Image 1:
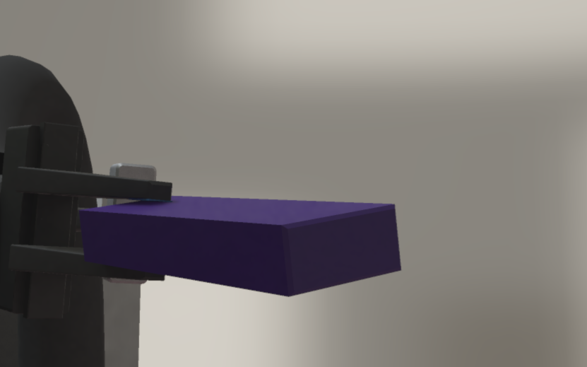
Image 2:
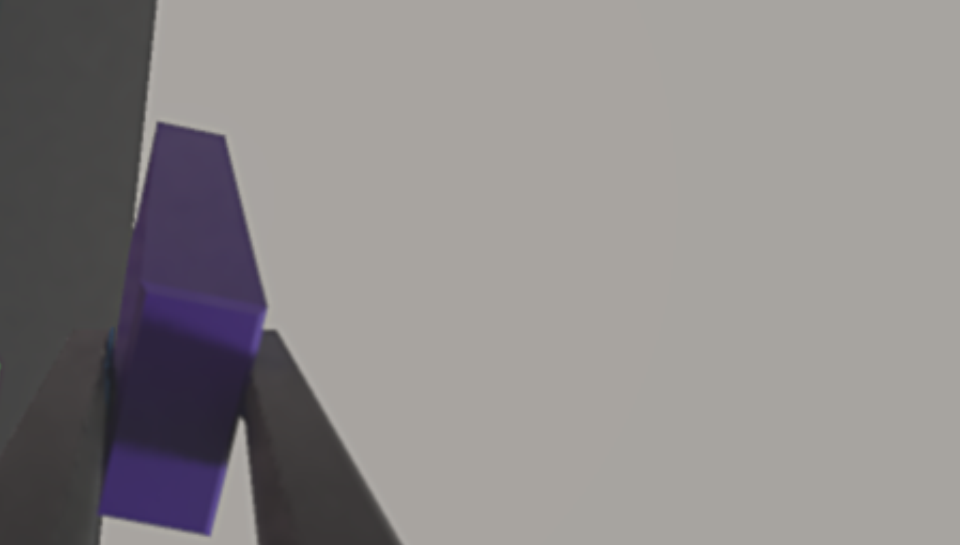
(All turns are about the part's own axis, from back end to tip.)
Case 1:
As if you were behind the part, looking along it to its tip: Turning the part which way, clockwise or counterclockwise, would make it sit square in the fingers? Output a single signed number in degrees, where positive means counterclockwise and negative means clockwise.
+12.1

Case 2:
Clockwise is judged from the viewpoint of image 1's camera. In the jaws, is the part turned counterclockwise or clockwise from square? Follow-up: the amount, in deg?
Counterclockwise, 12.1 degrees

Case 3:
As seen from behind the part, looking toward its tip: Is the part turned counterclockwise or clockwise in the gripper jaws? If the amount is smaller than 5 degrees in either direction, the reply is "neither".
Clockwise

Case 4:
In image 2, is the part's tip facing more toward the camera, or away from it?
Away
